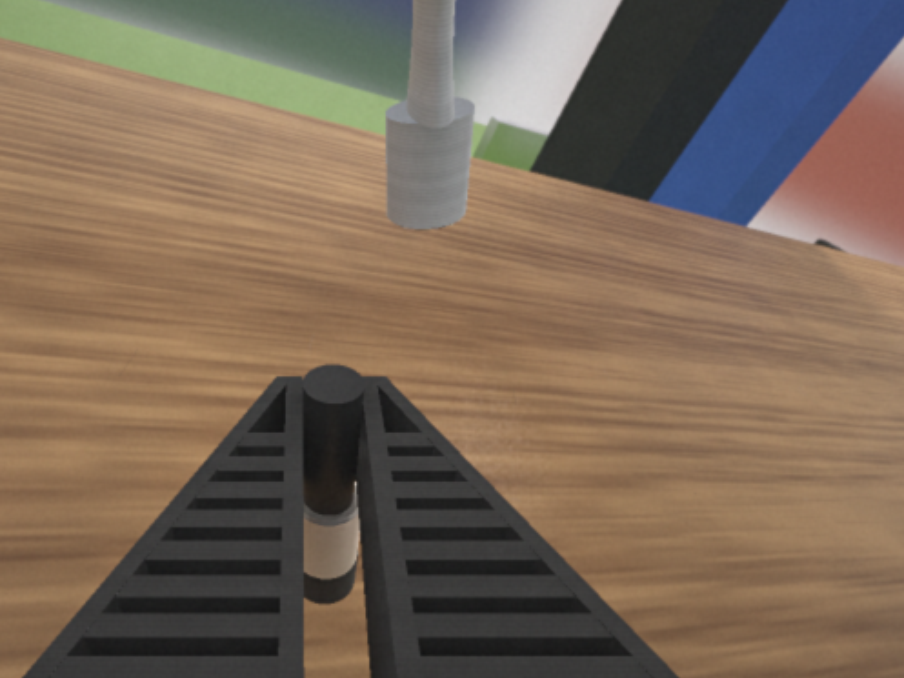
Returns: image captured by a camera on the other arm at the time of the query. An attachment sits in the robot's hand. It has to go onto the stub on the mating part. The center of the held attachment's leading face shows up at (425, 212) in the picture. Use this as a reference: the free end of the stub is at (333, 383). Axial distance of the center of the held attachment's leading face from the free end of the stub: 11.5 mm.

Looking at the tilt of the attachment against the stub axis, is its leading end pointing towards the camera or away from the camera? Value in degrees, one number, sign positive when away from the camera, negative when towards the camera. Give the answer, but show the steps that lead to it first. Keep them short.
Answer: If it were straight, the attachment would be seen about 67° from end-on
It's seen about 66° from end-on
Its rear end leans 67 - 66 = 1° towards the camera, so its leading end points away from the camera
Answer: 1

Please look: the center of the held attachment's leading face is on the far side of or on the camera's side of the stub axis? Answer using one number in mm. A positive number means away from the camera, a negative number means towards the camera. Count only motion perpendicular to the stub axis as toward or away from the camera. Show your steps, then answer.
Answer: Leading end at (425, 212), stub at (333, 383)
Gap along the axis ≈ 11.5 mm
Pushed straight on, it lands at (416, 270)
Its miss has a component of 117.9 px away from the camera
Scale that way ≈ 3.18 px/mm
Offset = 117.9 / 3.18 = 37.1 mm
Answer: 37.1

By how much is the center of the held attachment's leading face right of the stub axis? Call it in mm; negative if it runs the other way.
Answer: 11.8

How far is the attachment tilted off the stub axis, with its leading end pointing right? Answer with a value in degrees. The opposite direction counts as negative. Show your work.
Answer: Leading end at (425, 212)
30 mm back along its center line: (432, 14)
If it were straight, that would be at (456, 12)
The difference has a component of 23.5 px left
At about 6.97 px/mm, that's 23.5 / 6.97 = 3.4 mm
Its rear end leans asin(3.4 / 30) = 7° that way, so its leading end points right
Answer: 7
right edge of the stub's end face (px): (364, 386)
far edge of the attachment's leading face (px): (425, 196)
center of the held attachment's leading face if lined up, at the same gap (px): (337, 318)
